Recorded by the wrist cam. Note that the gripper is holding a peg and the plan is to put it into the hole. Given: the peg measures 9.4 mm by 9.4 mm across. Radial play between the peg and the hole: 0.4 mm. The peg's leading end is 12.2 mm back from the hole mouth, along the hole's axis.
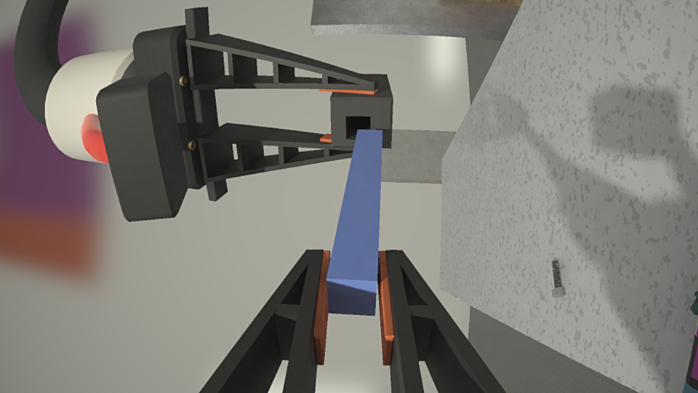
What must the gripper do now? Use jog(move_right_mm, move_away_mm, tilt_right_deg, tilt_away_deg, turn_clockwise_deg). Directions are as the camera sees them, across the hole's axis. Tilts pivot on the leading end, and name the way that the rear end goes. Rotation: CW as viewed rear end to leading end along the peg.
jog(-4.8, -1.3, 2, -1, 0)

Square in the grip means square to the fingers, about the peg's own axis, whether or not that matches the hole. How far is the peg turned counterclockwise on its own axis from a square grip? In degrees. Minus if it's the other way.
0

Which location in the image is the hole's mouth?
(358, 128)

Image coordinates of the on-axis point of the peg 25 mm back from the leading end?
(366, 168)

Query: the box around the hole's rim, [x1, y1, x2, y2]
[345, 115, 370, 139]

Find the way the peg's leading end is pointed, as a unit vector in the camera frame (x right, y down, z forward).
[0.08, -0.49, 0.87]

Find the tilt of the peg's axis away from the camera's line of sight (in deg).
21

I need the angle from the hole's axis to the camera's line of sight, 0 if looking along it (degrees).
17

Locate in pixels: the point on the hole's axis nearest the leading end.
(357, 137)

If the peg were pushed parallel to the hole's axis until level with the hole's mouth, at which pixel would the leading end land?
(369, 131)

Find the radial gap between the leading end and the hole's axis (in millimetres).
5.0
